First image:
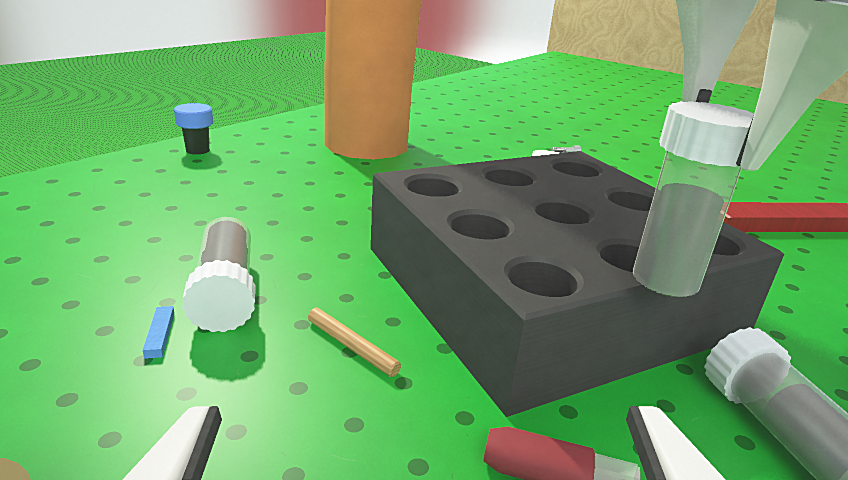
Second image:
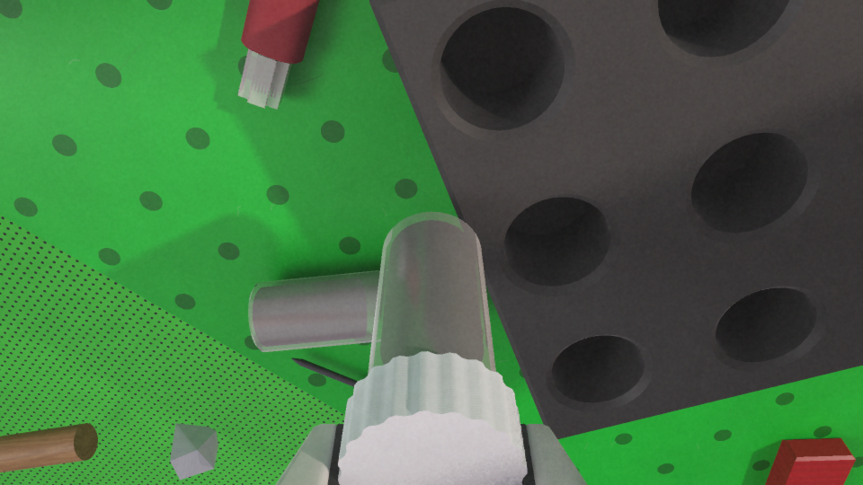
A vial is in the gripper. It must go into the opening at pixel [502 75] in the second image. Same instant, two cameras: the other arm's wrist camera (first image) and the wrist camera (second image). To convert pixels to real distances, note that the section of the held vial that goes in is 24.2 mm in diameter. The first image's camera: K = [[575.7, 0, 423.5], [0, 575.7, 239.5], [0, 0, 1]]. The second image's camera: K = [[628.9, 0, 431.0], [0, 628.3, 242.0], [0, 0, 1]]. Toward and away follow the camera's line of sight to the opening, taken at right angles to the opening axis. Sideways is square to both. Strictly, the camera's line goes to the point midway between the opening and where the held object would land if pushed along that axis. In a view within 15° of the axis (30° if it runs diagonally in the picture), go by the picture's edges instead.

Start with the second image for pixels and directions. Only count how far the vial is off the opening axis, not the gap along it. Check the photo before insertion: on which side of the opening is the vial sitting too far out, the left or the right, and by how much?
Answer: The left, 20.5 mm
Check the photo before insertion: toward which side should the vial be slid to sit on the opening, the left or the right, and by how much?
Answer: The right, 20.5 mm
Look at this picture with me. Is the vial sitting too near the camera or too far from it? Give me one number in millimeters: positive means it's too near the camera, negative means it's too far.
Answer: -39.7 mm
